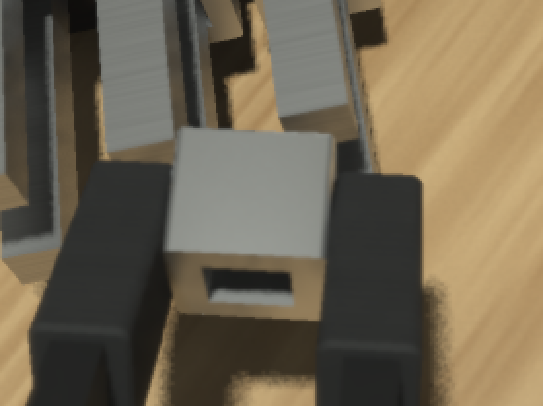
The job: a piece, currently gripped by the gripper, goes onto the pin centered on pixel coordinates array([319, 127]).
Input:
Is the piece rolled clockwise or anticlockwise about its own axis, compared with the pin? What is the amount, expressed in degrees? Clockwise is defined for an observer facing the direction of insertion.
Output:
clockwise, 9°

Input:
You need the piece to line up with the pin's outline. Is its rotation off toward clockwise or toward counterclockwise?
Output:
It's off toward clockwise.

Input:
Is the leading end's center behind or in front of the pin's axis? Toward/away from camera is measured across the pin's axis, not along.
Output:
in front

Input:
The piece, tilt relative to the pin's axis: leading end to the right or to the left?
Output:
right

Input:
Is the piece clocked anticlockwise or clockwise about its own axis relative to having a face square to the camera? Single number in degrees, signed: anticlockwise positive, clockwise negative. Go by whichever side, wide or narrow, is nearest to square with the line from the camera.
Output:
5

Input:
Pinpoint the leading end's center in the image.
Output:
(260, 166)

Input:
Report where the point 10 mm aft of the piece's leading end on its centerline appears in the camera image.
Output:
(252, 245)

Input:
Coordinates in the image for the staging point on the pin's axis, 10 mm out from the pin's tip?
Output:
(330, 202)

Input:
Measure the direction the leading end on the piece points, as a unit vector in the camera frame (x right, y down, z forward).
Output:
[0.08, -0.87, 0.49]

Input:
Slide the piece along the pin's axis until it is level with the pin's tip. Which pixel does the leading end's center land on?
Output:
(255, 131)
